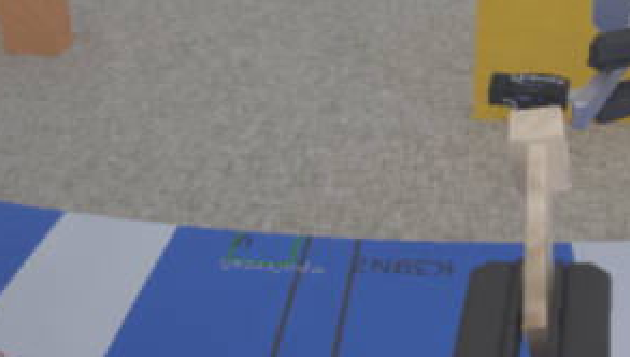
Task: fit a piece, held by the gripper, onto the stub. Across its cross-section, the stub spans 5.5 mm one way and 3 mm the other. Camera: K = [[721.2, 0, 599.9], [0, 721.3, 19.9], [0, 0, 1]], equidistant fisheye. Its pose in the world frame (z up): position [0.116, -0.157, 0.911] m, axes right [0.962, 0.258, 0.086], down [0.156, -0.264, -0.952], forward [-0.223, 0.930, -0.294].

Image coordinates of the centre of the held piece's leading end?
(539, 135)
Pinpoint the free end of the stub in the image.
(577, 116)
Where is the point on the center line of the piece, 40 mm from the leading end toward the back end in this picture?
(539, 317)
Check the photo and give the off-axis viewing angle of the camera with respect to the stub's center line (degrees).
28°
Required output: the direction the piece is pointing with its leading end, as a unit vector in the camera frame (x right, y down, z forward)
[-0.07, -0.43, 0.90]
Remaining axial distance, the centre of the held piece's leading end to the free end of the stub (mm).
15.8 mm
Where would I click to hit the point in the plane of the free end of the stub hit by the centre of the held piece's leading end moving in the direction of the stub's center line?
(567, 102)
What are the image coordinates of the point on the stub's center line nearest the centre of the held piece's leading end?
(551, 150)
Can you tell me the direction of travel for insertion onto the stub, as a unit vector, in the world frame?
[0.00, 1.00, -0.02]
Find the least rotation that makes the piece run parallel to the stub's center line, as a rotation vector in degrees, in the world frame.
[-10, 0, -19]
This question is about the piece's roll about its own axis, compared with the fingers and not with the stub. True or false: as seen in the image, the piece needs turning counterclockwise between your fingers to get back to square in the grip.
False
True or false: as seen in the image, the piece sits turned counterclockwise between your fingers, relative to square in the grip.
True
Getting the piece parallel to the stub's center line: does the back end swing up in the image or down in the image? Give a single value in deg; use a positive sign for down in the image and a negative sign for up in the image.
-11
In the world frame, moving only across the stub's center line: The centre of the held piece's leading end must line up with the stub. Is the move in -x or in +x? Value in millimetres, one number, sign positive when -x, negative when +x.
-2.2
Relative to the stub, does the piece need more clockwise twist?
Yes.
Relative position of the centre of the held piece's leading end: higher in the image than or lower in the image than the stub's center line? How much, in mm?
Higher, 2.6 mm
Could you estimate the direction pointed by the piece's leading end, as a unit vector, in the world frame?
[-0.33, 0.93, 0.14]
